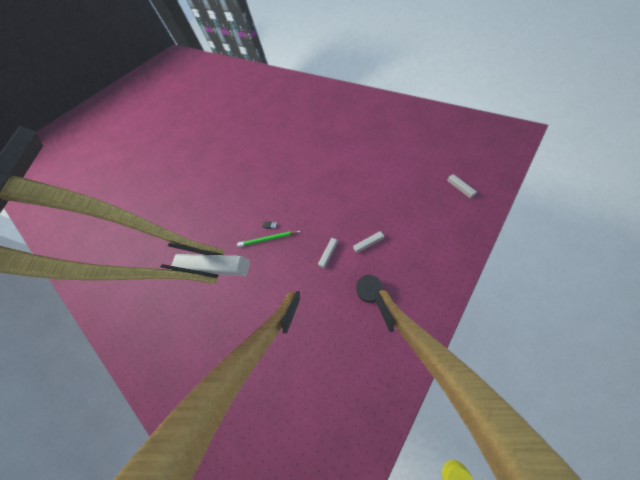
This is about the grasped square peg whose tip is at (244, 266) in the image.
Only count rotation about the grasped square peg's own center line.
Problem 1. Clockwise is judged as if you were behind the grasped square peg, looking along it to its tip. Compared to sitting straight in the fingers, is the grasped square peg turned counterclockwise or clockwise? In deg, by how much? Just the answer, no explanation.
2° counterclockwise
